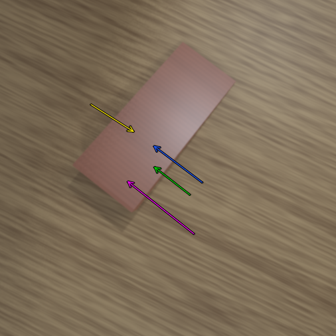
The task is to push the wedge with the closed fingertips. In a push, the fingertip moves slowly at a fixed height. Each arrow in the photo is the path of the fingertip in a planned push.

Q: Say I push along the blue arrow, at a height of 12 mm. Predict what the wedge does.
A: It slides along with almost no turn.
